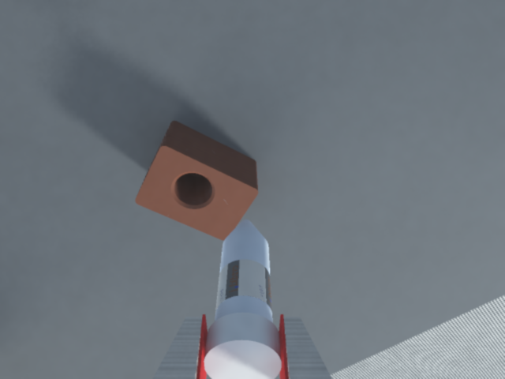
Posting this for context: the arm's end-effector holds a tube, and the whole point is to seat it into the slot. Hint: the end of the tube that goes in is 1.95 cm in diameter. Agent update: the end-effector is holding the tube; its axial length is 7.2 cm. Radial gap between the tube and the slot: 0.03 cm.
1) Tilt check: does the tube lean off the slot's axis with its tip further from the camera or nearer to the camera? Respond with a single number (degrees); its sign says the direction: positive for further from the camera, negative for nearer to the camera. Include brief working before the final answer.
Tip at (246, 223)
50 mm back along its center line: (244, 307)
If it were straight, that would be at (246, 308)
The difference has a component of 0.7 px nearer to the camera
At about 1.99 px/mm, that's 0.7 / 1.99 = 0.4 mm
Its back end leans asin(0.4 / 50) = 0° that way
Final answer: 0
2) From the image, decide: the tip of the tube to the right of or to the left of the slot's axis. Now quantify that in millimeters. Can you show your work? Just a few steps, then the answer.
Tip at (246, 223), slot at (193, 190)
Gap along the axis ≈ 28.6 mm
Pushed straight in, it lands at (245, 191)
Its miss has a component of 52.5 px to the right
Scale that way ≈ 1.91 px/mm
Offset = 52.5 / 1.91 = 27.5 mm
Final answer: Right, 27.5 mm
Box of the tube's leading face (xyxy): [240, 219, 251, 228]
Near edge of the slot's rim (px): (194, 174)
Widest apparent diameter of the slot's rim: 39 px
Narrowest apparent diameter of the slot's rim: 32 px
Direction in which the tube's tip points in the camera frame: [0.01, -0.52, 0.85]
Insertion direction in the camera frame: [-0.01, -0.53, 0.85]
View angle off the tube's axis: 36°
